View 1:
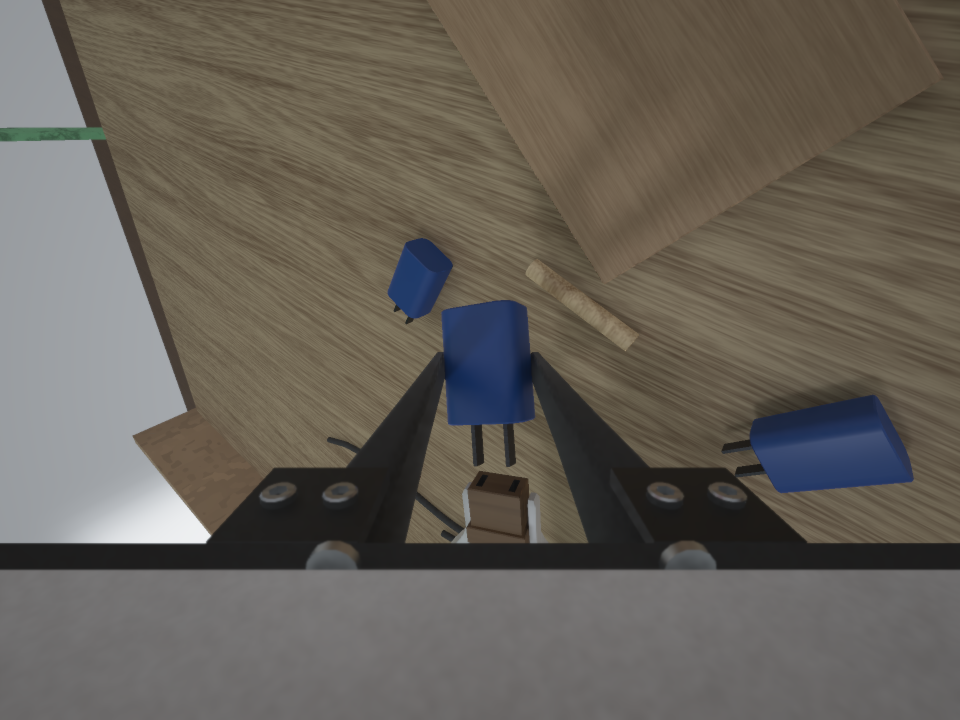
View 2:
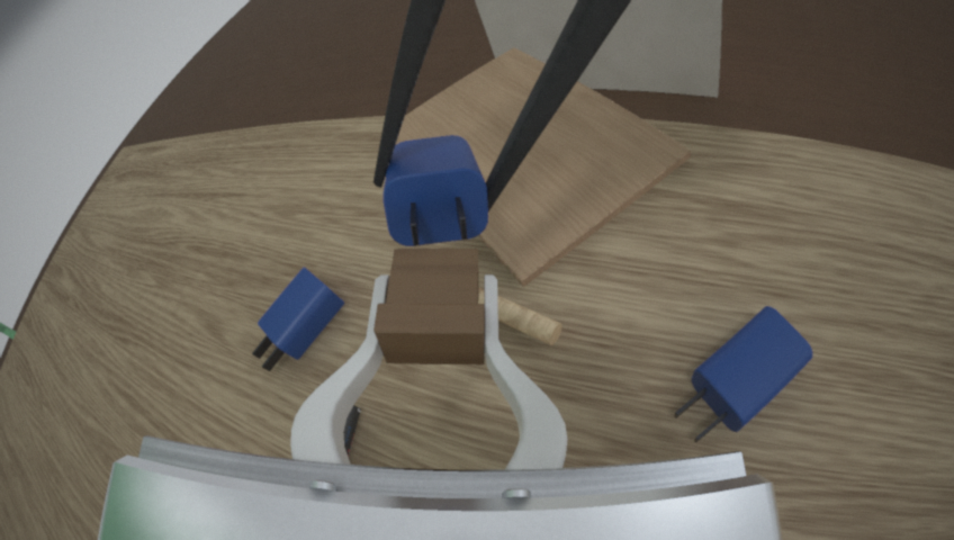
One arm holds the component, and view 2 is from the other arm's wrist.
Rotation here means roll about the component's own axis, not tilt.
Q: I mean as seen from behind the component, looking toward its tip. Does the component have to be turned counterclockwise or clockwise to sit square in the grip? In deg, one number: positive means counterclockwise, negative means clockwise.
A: 25
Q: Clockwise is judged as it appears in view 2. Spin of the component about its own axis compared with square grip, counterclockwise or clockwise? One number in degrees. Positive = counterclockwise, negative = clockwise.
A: 25
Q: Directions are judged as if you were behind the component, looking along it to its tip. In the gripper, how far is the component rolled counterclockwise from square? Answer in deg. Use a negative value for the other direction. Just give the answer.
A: -25
